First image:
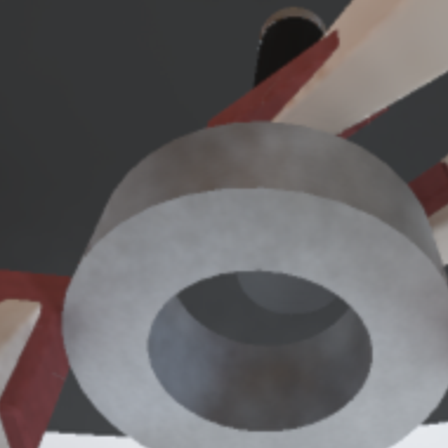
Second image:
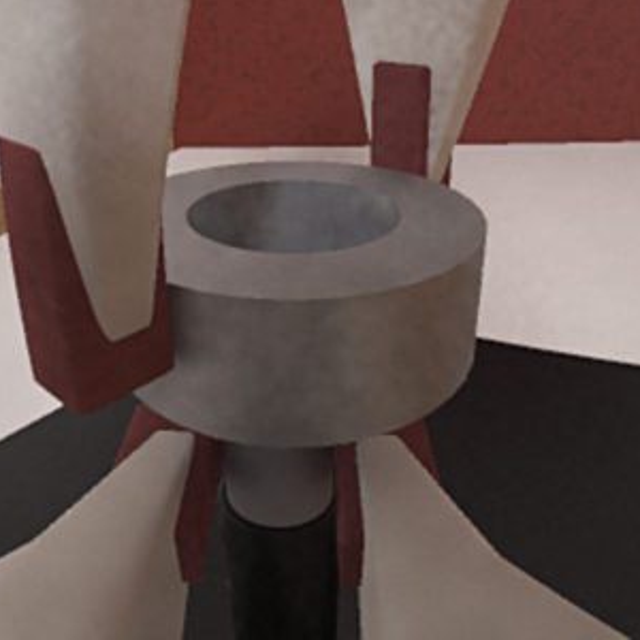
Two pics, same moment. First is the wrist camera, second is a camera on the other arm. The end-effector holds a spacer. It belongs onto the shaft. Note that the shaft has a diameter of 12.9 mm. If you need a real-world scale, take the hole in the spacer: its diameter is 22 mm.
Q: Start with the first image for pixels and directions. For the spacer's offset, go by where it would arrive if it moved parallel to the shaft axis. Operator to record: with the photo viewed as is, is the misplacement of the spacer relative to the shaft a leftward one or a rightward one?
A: Leftward
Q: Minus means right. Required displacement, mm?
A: -3.2 mm
